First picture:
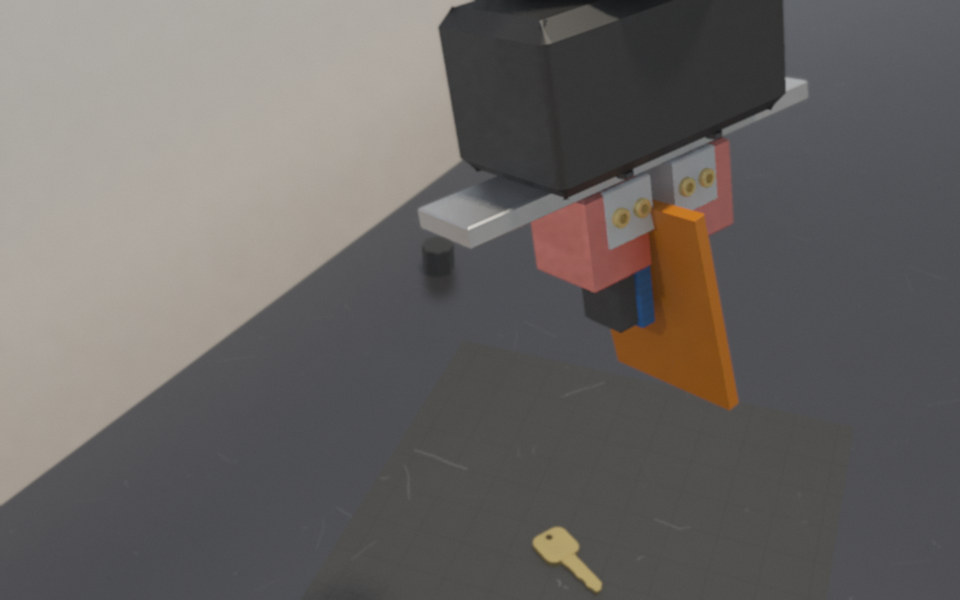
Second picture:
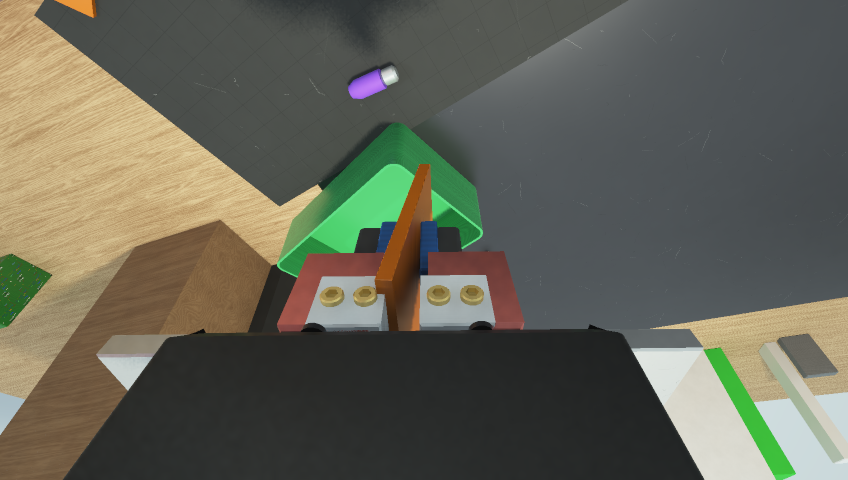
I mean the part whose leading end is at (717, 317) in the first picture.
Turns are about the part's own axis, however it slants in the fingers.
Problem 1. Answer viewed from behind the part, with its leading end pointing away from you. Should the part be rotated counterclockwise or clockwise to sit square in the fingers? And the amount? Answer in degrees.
counterclockwise, 8.3°
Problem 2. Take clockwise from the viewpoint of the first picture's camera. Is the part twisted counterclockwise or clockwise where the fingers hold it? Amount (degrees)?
counterclockwise, 8.3°
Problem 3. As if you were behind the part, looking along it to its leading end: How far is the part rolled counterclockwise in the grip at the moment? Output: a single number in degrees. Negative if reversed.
-8.3
